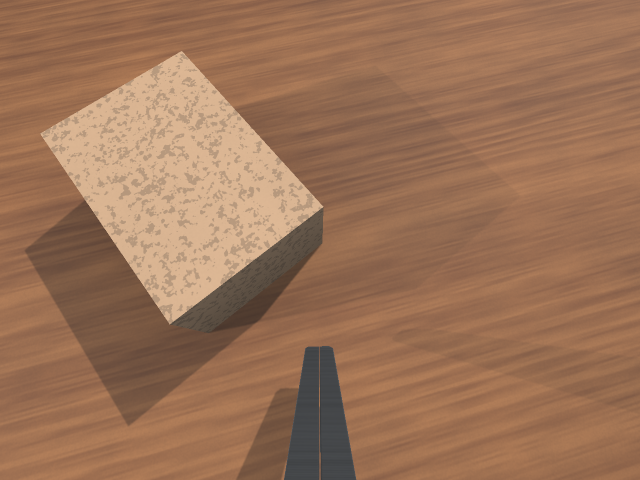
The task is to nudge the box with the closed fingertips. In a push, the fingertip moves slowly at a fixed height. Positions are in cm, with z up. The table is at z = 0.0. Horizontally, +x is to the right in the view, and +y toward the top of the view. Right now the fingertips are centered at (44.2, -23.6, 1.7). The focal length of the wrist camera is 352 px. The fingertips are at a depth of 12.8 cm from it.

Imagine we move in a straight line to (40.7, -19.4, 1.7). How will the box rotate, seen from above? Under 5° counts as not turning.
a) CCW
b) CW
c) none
c

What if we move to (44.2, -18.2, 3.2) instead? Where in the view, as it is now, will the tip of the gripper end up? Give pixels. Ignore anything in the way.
(319, 195)

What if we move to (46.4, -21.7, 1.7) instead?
(376, 297)

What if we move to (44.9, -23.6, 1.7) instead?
(336, 350)

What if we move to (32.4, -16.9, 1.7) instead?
(40, 183)
